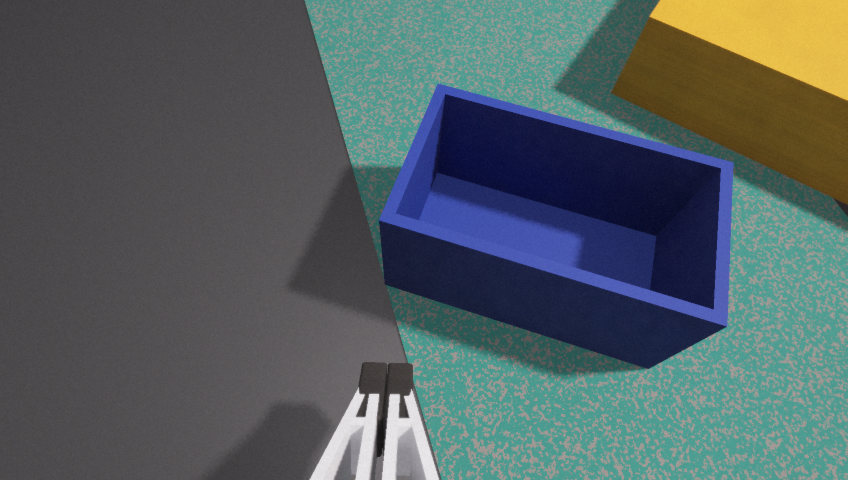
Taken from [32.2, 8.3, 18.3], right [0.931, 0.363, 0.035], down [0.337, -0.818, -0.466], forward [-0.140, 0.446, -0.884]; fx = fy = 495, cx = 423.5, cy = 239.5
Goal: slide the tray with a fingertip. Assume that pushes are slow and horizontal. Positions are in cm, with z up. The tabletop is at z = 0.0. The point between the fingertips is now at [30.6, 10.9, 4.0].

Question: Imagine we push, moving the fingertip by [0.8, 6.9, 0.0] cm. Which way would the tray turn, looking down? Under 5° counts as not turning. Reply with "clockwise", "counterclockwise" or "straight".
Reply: clockwise
